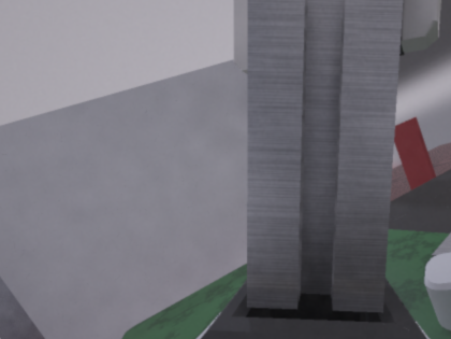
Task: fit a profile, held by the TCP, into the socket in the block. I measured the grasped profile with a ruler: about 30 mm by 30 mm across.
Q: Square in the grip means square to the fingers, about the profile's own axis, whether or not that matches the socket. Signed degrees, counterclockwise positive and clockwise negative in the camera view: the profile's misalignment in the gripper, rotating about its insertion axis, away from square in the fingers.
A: 24°

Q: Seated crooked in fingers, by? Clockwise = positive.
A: -24°

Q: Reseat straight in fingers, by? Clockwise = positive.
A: +24°
